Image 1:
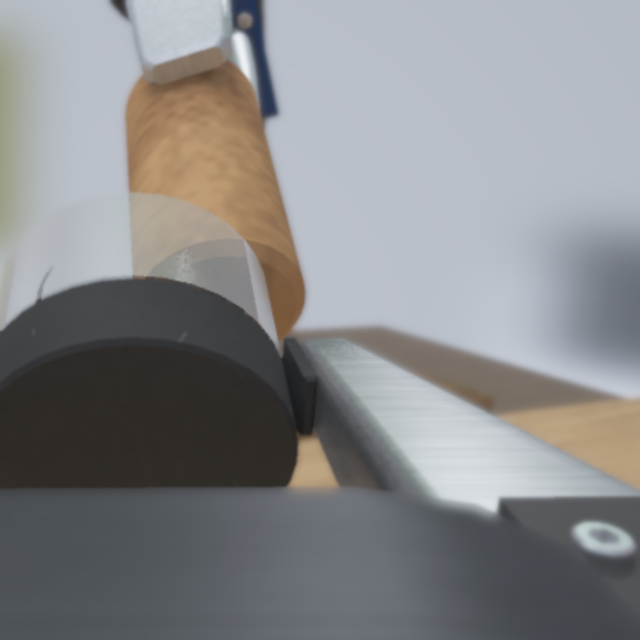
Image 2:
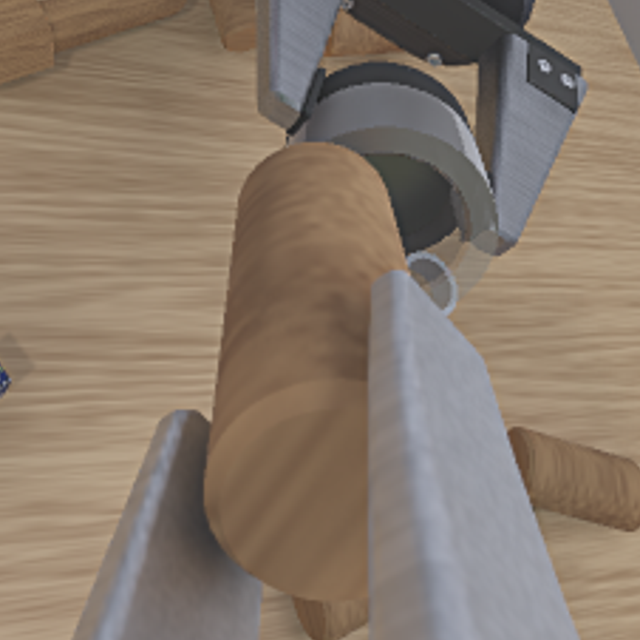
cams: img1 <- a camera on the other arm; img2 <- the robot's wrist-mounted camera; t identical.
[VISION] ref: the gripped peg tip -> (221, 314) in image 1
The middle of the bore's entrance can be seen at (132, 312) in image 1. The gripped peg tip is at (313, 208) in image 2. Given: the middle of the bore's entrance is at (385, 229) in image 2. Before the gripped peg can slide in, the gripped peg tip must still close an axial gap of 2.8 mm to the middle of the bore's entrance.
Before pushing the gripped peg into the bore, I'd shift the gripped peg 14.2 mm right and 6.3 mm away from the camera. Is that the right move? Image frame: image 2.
No. Swing the gripped peg's tail end 5 deg left and 4 deg away from the camera, pivoting on its tip. Then make that move, and guide it straight in.

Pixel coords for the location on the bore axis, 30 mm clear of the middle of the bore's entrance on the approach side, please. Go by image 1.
(131, 215)

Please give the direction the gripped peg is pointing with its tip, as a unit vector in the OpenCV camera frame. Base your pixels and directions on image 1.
[0.04, 0.75, -0.66]

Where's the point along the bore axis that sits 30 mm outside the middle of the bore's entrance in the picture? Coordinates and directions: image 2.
(394, 338)

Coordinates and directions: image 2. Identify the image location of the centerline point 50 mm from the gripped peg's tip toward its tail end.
(327, 401)

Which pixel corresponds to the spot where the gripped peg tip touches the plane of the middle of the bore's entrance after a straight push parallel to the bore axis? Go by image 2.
(313, 200)

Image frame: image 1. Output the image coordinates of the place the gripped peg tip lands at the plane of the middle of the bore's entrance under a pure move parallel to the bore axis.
(222, 324)
